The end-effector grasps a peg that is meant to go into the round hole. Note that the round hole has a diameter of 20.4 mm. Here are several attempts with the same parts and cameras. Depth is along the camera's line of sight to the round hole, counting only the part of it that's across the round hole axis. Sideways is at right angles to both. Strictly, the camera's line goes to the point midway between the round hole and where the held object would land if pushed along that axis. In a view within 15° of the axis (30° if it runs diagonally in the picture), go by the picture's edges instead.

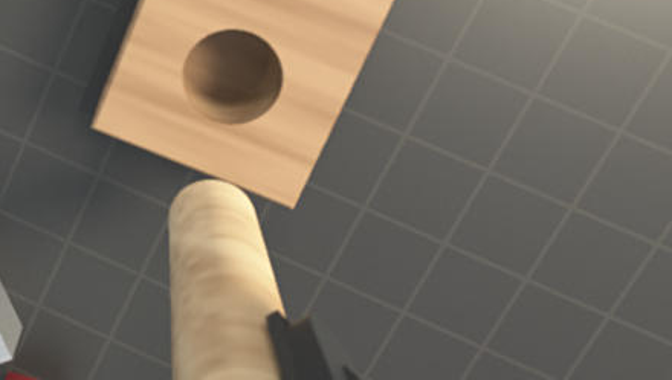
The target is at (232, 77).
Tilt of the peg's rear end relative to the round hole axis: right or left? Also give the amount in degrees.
0.0°

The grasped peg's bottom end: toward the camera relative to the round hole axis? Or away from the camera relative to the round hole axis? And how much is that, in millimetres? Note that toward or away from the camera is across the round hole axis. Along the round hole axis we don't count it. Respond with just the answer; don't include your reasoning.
Away, 27 mm

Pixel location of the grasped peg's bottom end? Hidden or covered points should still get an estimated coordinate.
(211, 215)

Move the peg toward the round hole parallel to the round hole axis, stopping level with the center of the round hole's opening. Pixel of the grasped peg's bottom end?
(210, 209)

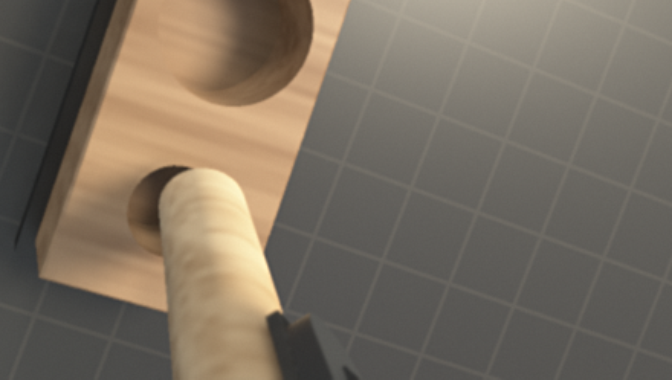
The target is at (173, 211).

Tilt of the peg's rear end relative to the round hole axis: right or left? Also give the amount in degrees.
Left, 10.9°

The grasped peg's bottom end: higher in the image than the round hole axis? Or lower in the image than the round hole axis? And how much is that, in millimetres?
Higher, 3 mm

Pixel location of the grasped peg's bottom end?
(201, 202)

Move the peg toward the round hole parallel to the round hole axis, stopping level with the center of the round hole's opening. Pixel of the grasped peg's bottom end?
(195, 194)

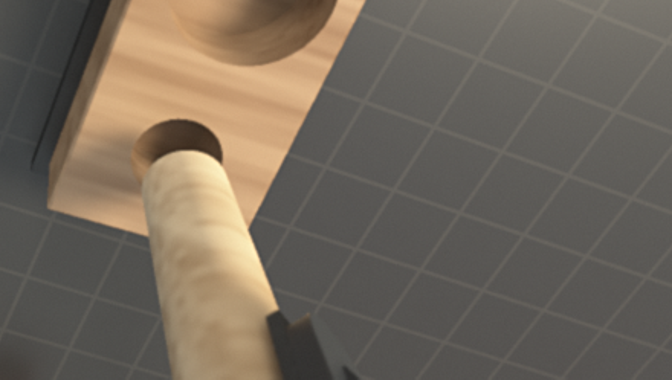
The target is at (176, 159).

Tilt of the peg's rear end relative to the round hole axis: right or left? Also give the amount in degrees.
Right, 0.2°

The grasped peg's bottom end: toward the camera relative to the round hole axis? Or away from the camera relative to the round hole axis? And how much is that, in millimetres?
0 mm

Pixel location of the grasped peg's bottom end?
(182, 182)

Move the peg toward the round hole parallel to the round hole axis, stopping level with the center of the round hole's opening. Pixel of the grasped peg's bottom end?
(176, 158)

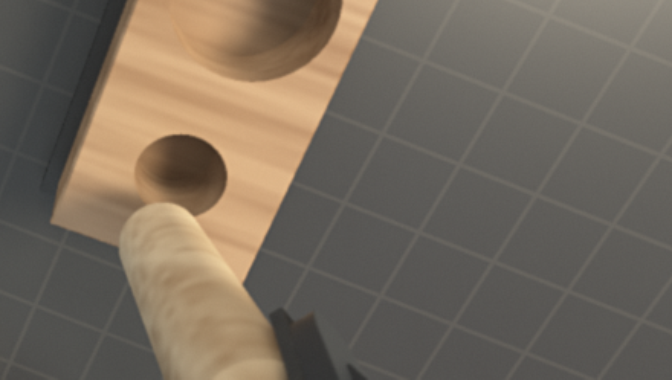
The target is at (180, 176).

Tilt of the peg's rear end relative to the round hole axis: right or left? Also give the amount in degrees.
Right, 11.5°

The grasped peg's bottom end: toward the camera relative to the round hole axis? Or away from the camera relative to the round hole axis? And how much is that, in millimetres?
Away, 10 mm

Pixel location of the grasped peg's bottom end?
(158, 240)

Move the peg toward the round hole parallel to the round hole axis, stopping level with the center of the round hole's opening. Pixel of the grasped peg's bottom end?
(156, 218)

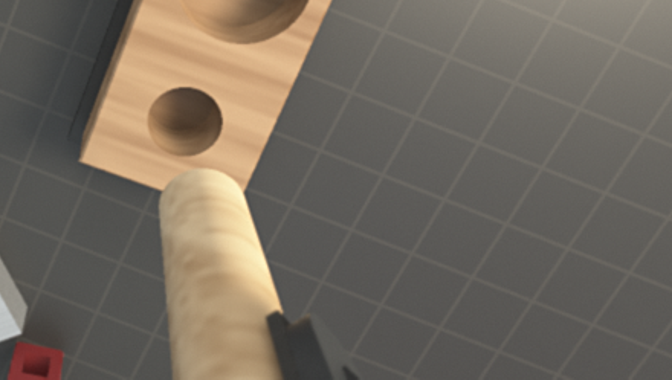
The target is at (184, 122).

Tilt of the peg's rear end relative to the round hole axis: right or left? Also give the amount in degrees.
0.0°

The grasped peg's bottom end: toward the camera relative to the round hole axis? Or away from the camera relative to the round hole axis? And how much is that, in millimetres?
0 mm

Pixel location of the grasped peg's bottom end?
(201, 202)

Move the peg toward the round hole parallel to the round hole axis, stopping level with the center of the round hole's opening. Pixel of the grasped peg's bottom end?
(184, 122)

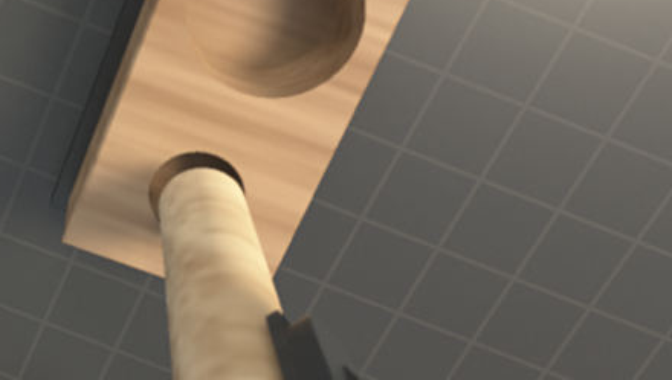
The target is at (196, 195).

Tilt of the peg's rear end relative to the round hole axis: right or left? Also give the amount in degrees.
Left, 0.1°

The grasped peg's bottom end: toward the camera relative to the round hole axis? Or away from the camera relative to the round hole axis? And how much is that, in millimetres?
0 mm

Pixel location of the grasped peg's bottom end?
(201, 202)

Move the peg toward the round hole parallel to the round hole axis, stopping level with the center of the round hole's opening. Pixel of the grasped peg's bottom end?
(199, 196)

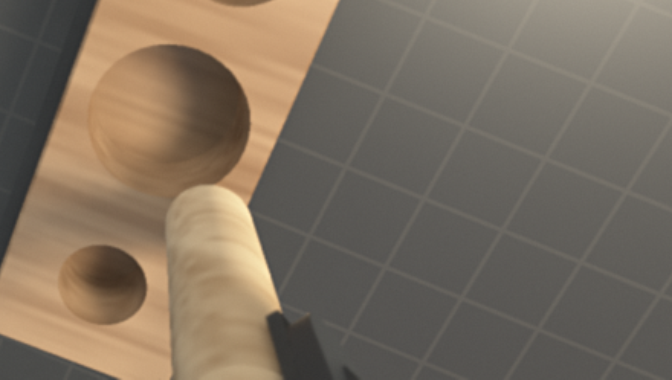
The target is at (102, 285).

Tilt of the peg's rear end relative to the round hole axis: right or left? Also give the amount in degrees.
Left, 1.0°

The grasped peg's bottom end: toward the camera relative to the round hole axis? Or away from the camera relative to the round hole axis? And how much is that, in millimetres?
Toward, 19 mm

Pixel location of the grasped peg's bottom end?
(207, 220)

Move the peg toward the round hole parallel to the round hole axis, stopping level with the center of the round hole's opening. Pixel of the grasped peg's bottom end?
(205, 208)

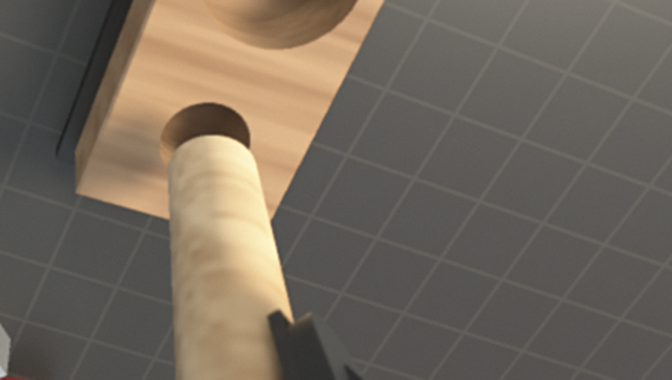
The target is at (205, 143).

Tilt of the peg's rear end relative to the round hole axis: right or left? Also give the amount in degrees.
Left, 8.1°

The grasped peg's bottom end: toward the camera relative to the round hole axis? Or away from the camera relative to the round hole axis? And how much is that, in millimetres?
Toward, 2 mm

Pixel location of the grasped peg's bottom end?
(210, 165)

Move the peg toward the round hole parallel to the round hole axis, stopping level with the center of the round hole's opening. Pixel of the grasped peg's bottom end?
(199, 135)
